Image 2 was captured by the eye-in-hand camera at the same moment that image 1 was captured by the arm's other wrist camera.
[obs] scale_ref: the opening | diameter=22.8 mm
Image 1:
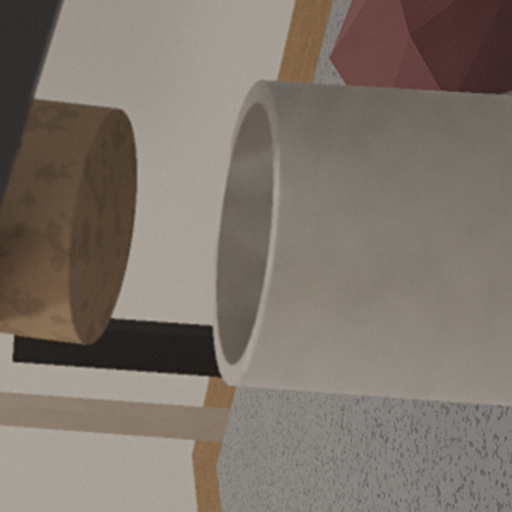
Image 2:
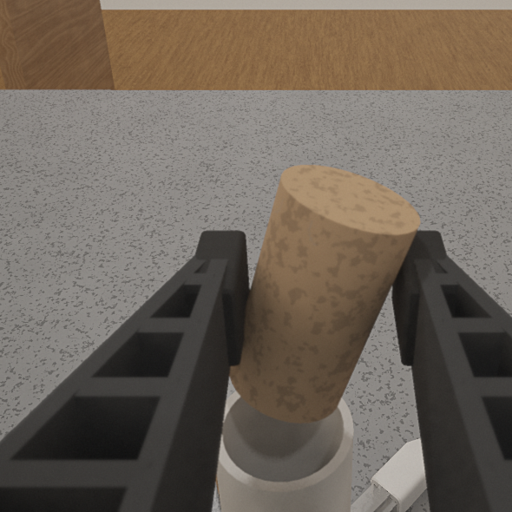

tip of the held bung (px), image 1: (105,228)
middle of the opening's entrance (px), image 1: (241,235)
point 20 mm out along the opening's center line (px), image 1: (12,219)
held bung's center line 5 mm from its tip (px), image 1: (52,221)
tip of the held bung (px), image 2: (285,379)
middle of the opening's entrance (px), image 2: (283,426)
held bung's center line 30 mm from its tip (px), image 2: (337,235)
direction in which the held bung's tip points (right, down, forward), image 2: [-0.30, 0.89, 0.34]
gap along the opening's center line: 12 mm
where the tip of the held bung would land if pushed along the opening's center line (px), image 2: (287,423)
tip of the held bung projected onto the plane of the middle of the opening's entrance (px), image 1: (239,237)
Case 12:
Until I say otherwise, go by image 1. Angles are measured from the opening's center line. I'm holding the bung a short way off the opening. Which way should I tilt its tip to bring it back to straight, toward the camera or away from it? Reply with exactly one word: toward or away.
away
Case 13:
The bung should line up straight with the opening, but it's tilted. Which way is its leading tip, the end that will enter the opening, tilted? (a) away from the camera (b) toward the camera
b
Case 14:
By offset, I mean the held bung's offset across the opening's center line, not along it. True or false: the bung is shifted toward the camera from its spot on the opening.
False
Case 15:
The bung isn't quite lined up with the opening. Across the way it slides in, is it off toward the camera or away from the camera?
away
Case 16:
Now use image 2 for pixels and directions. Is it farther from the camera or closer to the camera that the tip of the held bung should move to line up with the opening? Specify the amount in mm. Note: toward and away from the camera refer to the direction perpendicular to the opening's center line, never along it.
closer, 1 mm
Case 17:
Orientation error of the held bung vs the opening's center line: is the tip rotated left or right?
left
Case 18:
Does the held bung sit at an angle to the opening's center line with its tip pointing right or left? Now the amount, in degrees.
left, 18.1°
